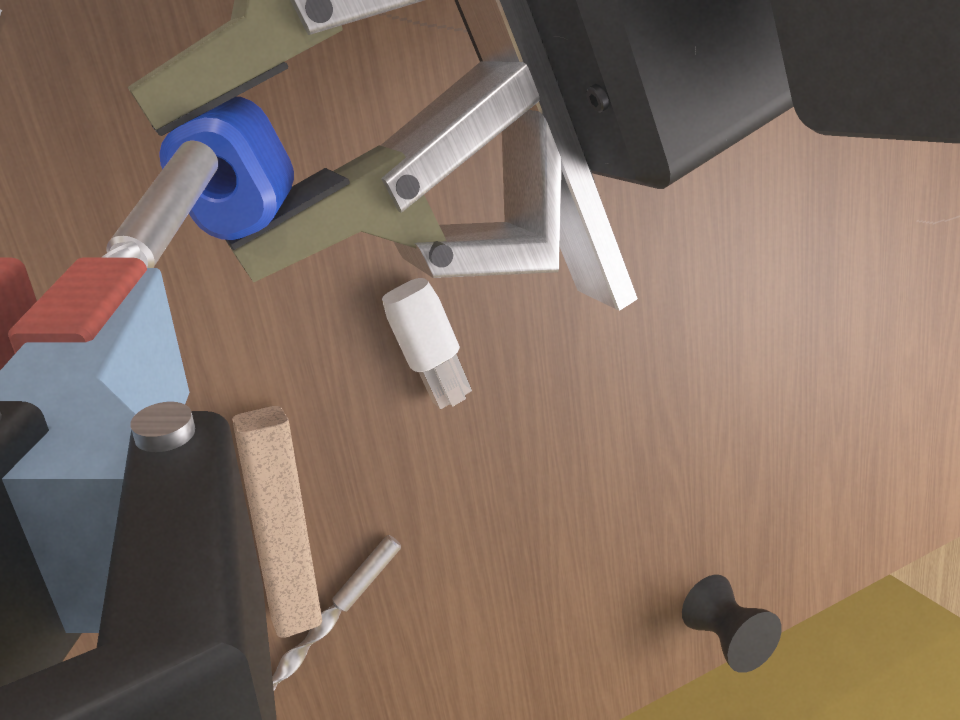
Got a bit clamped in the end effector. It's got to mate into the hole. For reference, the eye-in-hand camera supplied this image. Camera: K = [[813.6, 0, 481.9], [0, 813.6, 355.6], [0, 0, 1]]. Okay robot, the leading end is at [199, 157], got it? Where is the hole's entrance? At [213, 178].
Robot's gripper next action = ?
Tilt the bit's back end 5 deg to the right and 11 deg toward the top of the picture, pivoting on its leading end. Move the bit 5 mm toward the bottom of the picture. Then slide it straight in.

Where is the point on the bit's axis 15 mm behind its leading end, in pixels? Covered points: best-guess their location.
[164, 207]

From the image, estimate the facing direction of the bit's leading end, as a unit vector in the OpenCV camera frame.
[0.08, -0.67, 0.74]

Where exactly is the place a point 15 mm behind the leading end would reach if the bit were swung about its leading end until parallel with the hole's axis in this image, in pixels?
[167, 189]

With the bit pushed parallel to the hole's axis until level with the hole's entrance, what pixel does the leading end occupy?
[209, 147]
